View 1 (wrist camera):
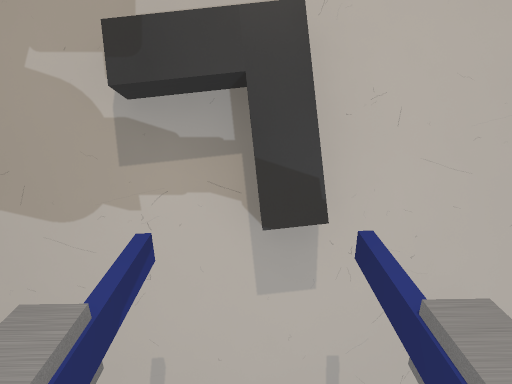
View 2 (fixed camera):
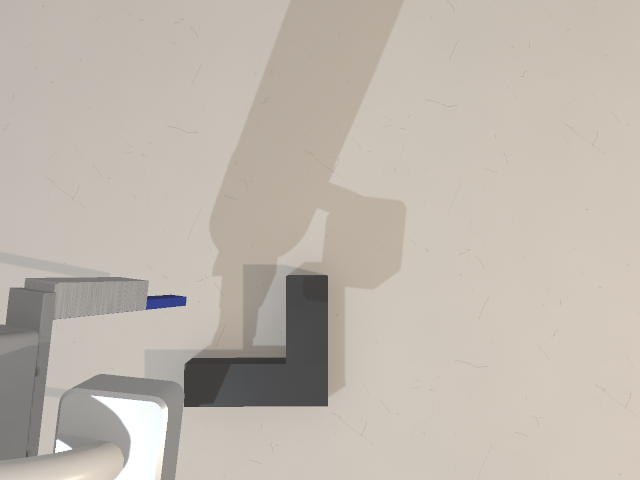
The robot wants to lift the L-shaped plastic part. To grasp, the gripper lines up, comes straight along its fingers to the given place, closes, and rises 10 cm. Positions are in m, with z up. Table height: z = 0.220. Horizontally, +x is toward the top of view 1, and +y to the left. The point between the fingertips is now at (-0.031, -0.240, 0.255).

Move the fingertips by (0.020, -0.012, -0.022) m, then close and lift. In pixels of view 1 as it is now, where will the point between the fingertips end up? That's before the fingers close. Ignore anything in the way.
(283, 190)

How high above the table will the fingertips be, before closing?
0.013 m

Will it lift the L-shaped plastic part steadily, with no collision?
Yes
